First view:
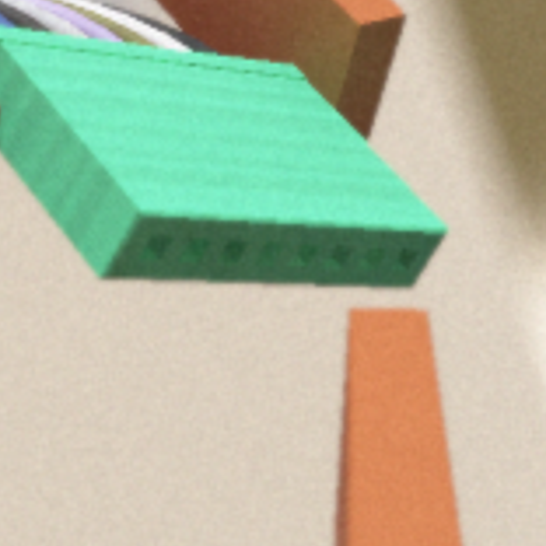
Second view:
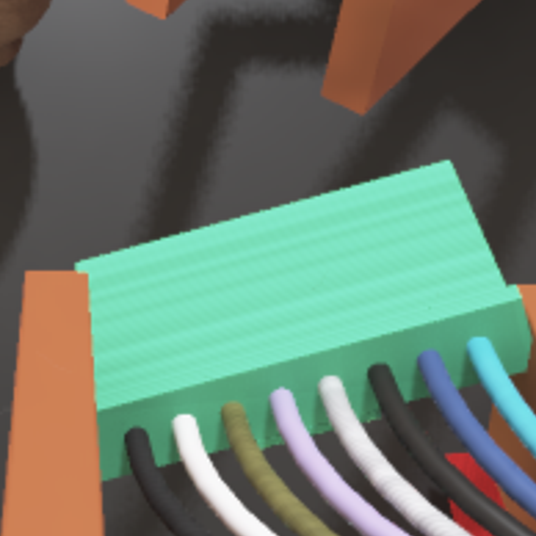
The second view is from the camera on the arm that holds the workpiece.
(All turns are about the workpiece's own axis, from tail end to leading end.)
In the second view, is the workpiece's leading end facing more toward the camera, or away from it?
away
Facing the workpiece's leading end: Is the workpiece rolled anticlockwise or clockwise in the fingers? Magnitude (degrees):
20° clockwise
